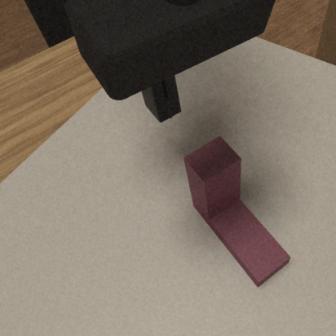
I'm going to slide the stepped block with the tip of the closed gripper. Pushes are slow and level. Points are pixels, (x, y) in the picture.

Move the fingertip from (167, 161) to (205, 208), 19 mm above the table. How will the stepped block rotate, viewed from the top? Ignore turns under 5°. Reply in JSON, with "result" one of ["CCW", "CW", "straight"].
{"result": "CCW"}
